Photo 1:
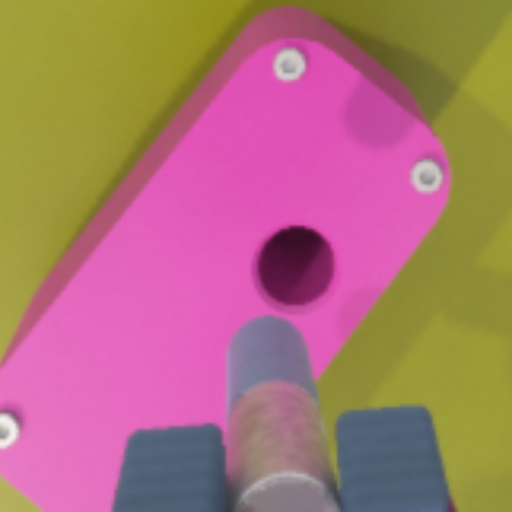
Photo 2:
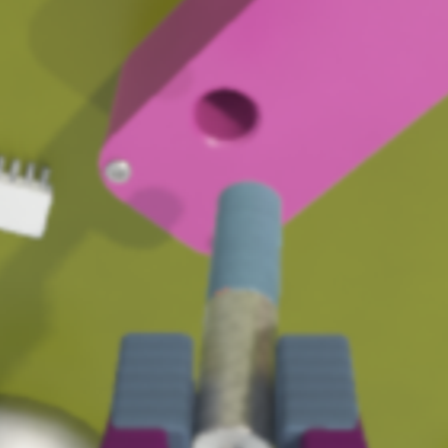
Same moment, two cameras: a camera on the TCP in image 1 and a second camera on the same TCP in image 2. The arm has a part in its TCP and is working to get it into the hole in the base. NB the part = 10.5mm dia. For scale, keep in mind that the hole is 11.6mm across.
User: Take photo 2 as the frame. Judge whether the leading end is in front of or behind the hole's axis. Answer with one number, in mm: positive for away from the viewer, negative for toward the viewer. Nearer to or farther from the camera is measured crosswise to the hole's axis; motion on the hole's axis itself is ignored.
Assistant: -1
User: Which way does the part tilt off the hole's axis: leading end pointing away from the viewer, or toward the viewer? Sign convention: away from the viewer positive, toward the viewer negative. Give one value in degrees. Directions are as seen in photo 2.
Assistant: -6
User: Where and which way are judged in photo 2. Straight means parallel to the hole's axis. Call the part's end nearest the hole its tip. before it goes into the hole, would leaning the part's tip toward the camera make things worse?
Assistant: yes
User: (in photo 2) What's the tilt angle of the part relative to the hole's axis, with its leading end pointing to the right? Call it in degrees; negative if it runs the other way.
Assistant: 2
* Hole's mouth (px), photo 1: (296, 268)
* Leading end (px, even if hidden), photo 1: (267, 359)
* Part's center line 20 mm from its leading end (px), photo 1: (274, 425)
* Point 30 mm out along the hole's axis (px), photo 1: (305, 363)
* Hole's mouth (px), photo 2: (225, 118)
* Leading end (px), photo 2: (249, 202)
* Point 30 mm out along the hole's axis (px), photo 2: (218, 224)
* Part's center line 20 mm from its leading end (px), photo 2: (242, 301)
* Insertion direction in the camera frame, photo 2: [0.02, -0.57, 0.82]
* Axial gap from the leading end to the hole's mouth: 26 mm
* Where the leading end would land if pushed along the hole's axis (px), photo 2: (250, 114)
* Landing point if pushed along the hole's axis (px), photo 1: (265, 277)
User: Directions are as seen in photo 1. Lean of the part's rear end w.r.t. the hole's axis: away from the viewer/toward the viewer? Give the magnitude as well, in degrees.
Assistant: 6° toward
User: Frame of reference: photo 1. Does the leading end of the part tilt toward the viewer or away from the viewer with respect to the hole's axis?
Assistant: Away
